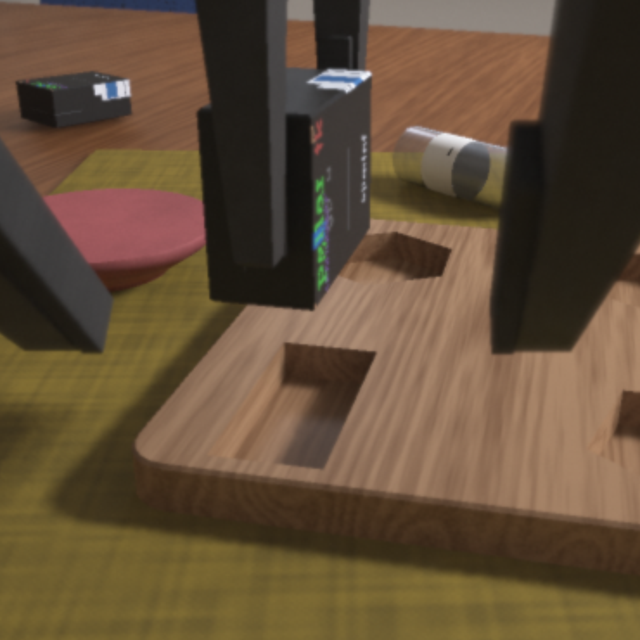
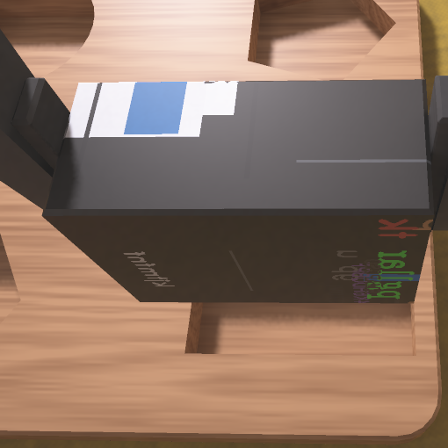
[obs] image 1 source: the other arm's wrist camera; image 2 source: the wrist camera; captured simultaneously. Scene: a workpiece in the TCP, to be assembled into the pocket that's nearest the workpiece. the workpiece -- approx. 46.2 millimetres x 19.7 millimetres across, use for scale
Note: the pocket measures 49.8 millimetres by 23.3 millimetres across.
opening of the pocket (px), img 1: (301, 397)
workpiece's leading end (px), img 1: (298, 262)
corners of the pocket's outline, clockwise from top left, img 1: (284, 342), (377, 351), (323, 469), (206, 455)
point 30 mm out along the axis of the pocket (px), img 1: (297, 269)
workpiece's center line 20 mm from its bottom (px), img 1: (296, 166)
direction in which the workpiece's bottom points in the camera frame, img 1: [-0.03, 0.92, 0.40]
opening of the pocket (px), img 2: (302, 302)
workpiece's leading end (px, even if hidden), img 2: (280, 249)
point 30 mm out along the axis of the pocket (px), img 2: (286, 251)
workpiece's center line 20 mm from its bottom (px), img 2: (261, 197)
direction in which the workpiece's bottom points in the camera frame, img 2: [0.04, 0.46, 0.89]
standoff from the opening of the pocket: 31.1 mm
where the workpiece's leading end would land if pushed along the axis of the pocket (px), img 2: (297, 302)
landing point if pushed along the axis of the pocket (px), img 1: (302, 395)
